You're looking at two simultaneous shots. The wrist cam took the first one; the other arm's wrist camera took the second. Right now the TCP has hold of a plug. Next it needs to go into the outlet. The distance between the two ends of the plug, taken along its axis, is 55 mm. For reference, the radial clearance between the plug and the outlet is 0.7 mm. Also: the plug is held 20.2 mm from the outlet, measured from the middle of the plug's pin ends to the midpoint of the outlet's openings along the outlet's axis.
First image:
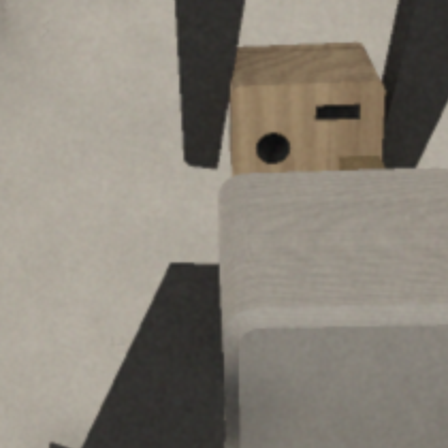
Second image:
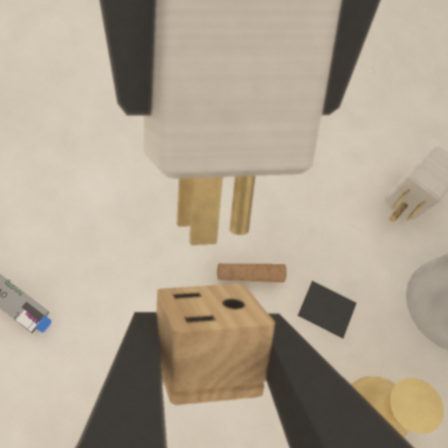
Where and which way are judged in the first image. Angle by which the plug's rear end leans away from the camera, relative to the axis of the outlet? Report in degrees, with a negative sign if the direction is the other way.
0
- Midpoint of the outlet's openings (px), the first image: x=307, y=147
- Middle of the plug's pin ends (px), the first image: x=323, y=197
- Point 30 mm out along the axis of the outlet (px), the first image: x=326, y=226
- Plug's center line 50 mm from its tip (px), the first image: x=372, y=387
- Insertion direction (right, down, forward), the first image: [0.06, -0.43, 0.90]
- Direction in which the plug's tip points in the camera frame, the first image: [0.06, -0.43, 0.90]
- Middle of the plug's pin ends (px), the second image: x=215, y=233
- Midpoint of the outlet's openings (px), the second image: x=212, y=305
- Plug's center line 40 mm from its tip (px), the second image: x=231, y=53
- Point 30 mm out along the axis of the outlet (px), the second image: x=222, y=194
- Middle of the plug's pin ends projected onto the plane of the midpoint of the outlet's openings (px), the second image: x=209, y=305
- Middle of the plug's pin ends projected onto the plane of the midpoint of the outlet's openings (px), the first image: x=310, y=147
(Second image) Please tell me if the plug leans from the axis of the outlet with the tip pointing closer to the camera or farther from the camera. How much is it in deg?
0°
